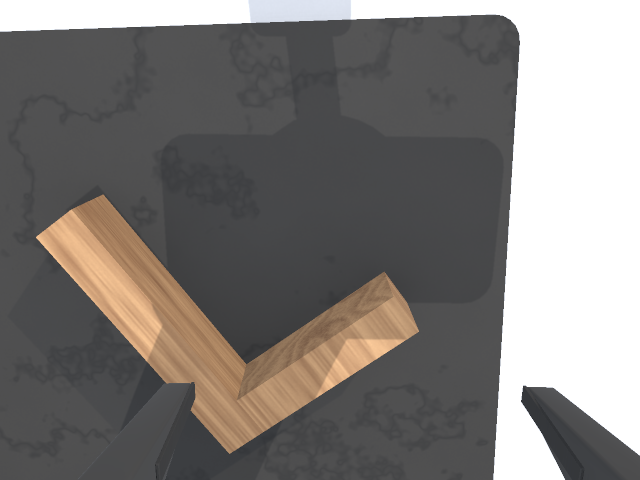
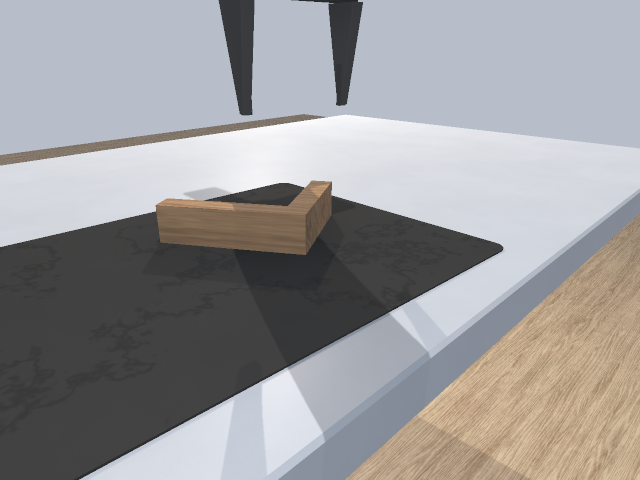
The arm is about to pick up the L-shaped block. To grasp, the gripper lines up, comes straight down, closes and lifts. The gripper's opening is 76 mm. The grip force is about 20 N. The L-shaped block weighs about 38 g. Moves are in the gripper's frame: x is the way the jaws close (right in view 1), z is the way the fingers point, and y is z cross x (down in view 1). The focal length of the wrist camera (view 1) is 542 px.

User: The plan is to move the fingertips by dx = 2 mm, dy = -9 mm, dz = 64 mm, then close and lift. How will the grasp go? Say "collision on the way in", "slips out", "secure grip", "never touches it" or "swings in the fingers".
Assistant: never touches it
